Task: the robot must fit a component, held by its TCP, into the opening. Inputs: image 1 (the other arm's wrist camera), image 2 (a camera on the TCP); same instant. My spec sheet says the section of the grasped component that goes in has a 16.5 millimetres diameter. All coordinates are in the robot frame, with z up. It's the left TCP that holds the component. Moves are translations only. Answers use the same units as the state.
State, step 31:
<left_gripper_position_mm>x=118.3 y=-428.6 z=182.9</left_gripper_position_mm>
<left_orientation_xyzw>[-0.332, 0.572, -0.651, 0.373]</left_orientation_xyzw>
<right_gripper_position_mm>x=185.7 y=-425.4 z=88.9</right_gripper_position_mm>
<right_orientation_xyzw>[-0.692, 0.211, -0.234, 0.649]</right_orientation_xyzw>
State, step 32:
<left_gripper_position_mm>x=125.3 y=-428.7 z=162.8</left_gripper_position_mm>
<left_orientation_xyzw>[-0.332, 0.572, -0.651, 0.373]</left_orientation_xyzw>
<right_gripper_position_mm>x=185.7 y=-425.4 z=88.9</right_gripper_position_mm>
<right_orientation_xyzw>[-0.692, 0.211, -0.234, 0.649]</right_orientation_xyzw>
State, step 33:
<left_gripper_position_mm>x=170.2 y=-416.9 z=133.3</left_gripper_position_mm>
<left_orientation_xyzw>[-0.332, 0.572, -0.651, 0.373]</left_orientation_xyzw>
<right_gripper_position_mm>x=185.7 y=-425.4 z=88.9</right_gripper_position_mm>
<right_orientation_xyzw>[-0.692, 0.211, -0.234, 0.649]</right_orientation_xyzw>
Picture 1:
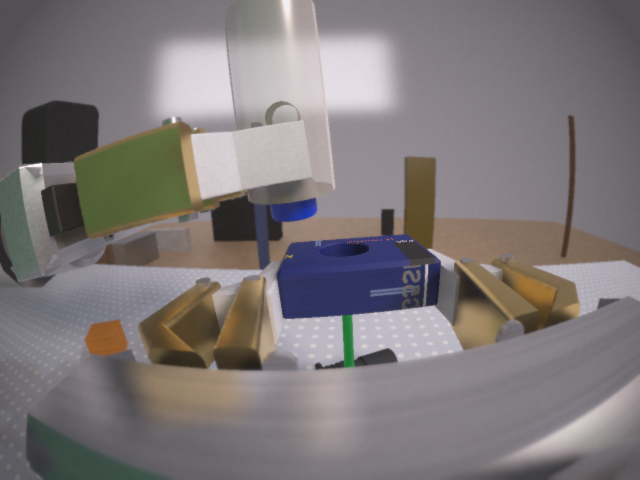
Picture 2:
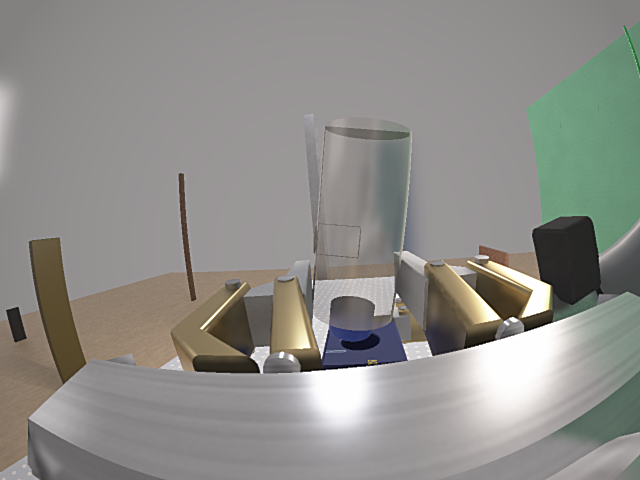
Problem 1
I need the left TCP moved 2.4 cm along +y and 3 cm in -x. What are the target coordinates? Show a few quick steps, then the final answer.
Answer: Now at x=170.2 y=-416.9 z=133.3
Move by x=-30.0 y=24.0 z=0.0
x: 170.2 - 30.0 = 140.2
y: -416.9 + 24.0 = -392.9
z: 133.3 + 0.0 = 133.3
=> x=140.2 y=-392.9 z=133.3

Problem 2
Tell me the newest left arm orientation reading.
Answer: [-0.332, 0.572, -0.651, 0.373]
